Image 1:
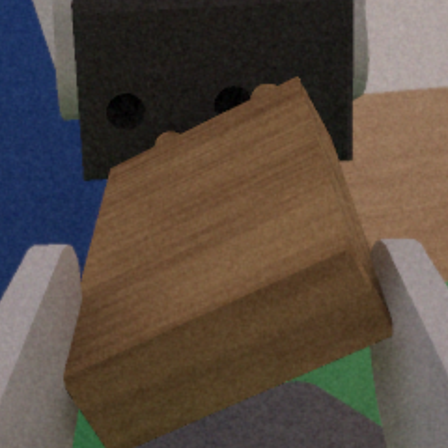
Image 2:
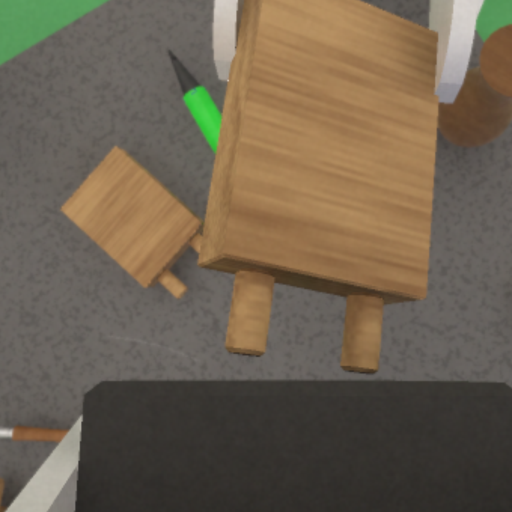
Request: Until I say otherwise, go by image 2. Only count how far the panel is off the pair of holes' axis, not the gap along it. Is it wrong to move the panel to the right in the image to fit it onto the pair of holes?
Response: No

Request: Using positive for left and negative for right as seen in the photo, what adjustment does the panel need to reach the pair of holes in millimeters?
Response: -6.8 mm

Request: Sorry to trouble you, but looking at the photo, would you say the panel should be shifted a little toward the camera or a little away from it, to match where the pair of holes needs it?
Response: toward

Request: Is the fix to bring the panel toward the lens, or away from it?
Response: Toward the lens, 1.9 mm.

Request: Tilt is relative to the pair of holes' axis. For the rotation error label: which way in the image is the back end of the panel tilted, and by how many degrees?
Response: Right, 7°

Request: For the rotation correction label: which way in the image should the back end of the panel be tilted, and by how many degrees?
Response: Left, 7°

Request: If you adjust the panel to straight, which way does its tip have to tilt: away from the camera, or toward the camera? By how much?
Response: Away from the camera, 2 degrees

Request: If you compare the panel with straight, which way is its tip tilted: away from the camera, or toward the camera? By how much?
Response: Toward the camera, 2 degrees

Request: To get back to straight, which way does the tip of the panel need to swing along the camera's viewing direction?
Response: Away from the camera
